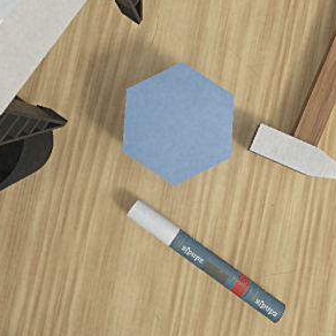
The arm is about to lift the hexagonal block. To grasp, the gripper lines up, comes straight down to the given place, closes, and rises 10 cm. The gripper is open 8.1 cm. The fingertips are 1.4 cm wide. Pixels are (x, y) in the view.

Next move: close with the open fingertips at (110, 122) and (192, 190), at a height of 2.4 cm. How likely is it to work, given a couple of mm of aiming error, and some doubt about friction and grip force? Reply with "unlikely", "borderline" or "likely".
borderline
